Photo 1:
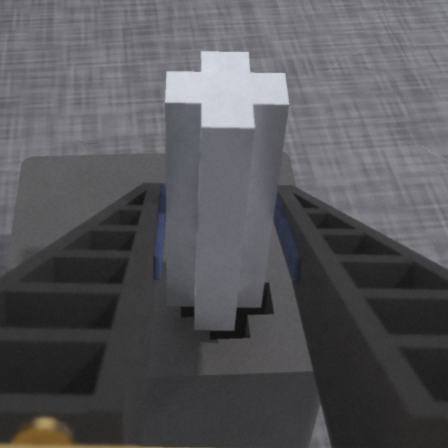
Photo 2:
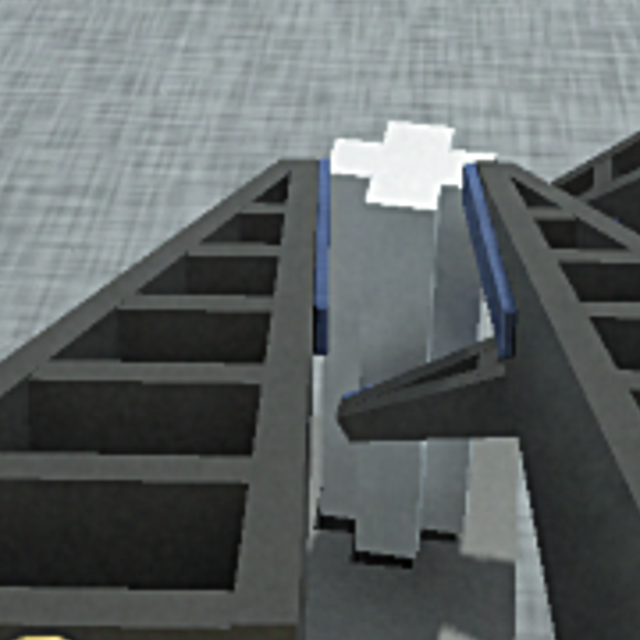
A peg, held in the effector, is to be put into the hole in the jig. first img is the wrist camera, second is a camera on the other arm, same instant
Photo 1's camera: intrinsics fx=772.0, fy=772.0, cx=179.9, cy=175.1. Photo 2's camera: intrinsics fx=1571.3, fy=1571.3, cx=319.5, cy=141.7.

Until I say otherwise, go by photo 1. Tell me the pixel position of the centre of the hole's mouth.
(226,299)
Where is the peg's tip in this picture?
(213,291)
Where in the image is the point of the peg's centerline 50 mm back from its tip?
(224,122)
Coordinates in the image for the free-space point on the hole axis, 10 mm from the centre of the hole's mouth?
(228,272)
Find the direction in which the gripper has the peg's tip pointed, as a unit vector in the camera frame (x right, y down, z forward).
[-0.01, 0.71, 0.71]
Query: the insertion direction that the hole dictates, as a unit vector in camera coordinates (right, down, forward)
[-0.01, 0.71, 0.71]
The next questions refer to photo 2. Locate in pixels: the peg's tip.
(395,503)
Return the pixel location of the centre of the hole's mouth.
(387,514)
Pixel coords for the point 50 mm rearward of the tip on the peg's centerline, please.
(408,215)
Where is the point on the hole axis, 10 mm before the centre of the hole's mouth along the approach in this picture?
(389,463)
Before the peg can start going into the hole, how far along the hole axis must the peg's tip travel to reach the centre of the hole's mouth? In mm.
5.3 mm
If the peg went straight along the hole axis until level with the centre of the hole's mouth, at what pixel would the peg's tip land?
(394,530)
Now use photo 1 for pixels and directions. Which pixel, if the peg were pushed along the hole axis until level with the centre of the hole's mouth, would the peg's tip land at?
(212,305)
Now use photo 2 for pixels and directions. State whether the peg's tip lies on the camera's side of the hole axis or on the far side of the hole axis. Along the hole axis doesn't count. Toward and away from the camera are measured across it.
camera's side
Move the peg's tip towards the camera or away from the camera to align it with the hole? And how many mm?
away, 3.3 mm
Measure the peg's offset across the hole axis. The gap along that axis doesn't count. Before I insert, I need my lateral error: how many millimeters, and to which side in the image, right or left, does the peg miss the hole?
1.2 mm, right
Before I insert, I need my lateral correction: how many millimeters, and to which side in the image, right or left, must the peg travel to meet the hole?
1.2 mm, left
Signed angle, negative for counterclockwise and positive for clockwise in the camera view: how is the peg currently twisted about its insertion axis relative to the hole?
3.6°
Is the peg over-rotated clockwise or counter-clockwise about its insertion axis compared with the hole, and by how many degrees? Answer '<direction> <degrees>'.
clockwise 3.6
